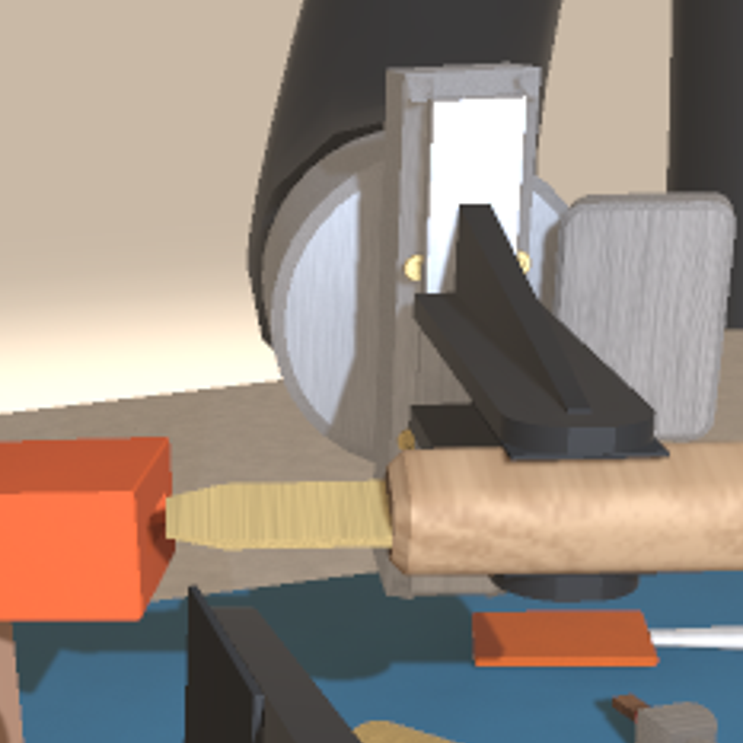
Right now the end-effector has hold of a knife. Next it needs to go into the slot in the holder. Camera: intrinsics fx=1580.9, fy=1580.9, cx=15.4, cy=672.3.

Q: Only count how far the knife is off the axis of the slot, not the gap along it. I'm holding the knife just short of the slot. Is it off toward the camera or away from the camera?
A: It's off toward the camera.
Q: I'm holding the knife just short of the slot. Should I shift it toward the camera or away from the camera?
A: I should shift it away from the camera.
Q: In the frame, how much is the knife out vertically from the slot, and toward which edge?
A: 0.9 mm, toward the top edge
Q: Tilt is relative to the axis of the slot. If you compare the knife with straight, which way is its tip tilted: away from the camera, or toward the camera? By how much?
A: Toward the camera, 8 degrees
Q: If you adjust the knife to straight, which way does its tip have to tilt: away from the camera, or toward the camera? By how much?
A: Away from the camera, 8 degrees
